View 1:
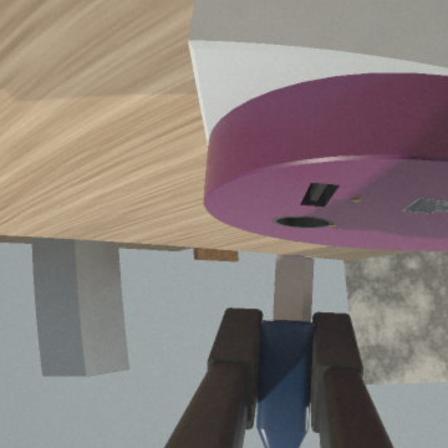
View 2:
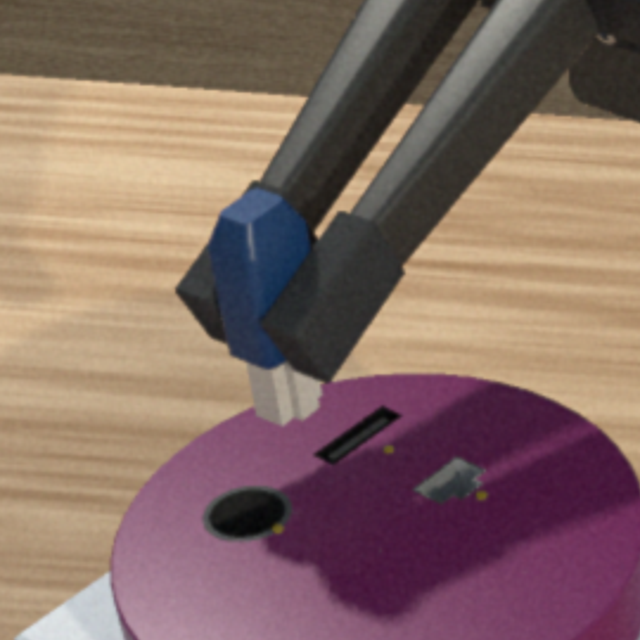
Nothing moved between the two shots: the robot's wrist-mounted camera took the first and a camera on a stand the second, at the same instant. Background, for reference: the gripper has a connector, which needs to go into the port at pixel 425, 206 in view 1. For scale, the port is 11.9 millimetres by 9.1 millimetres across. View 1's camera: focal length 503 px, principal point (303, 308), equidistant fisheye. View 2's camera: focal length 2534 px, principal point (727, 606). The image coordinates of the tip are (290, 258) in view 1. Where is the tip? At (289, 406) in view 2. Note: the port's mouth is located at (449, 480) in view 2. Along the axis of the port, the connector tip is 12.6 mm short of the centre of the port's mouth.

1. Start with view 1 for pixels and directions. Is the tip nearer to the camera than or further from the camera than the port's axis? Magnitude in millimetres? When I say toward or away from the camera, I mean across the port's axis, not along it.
5.4 mm further
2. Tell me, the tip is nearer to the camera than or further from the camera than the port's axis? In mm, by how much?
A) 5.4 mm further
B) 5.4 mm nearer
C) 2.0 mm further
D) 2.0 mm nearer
A
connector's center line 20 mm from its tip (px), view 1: (286, 342)
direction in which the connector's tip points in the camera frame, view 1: [0.05, -1.00, 0.03]
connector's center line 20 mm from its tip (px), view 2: (273, 320)
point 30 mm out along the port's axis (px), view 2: (431, 354)
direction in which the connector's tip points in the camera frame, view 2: [0.04, 0.75, 0.66]
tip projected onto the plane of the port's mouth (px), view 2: (299, 457)
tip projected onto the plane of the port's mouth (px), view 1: (293, 206)
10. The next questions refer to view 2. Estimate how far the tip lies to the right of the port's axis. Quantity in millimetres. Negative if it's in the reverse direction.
-27.9
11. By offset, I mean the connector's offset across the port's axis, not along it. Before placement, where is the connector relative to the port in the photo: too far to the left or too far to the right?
It's too far to the left.
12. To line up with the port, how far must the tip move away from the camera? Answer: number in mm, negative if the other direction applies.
-14.8
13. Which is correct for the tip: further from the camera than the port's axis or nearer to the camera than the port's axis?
further
